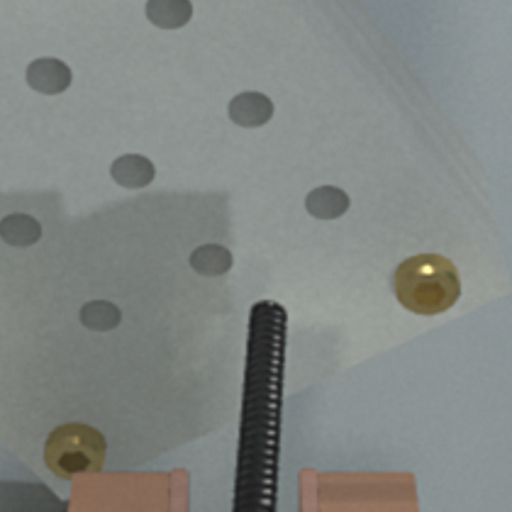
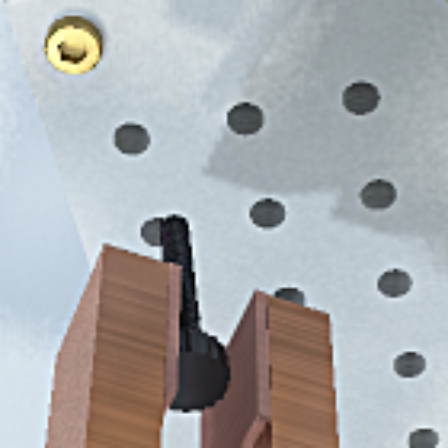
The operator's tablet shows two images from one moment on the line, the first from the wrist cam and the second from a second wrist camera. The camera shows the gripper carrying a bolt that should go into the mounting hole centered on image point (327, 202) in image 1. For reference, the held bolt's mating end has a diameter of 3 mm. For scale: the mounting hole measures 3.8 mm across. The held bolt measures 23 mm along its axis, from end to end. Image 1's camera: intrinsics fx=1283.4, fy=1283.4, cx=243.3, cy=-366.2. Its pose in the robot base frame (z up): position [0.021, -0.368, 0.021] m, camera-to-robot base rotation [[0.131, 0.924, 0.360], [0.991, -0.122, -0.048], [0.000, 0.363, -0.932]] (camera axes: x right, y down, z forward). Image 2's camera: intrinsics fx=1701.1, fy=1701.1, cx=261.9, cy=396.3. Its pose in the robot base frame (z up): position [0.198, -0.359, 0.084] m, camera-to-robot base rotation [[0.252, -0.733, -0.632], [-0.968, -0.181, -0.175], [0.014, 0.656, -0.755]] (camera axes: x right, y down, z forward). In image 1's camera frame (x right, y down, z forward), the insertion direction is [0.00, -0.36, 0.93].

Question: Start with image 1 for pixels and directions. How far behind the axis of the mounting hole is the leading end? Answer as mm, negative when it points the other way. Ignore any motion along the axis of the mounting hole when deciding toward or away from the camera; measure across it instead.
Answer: -1.0
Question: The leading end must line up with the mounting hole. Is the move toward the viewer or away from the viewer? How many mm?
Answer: Away, 1.0 mm
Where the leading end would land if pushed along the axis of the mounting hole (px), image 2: [176, 161]
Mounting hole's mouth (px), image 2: [131, 139]
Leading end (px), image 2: [174, 226]
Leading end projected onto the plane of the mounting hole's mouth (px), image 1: [266, 195]
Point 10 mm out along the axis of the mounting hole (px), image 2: [127, 195]
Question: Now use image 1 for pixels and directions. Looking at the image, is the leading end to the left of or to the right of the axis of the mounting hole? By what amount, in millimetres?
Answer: Left, 5.1 mm
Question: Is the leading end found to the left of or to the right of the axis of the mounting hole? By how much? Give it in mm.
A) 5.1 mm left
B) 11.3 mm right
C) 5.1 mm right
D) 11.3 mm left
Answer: A
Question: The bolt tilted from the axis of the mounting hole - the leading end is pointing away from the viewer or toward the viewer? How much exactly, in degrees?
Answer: Toward, 1.2°
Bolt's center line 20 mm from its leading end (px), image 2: [187, 358]
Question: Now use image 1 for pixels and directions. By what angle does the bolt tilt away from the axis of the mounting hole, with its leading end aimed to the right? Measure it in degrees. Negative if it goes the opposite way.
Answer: 4.7
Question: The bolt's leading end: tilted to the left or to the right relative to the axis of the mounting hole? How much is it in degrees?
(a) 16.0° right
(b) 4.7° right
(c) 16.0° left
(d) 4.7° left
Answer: b
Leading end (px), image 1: [268, 312]
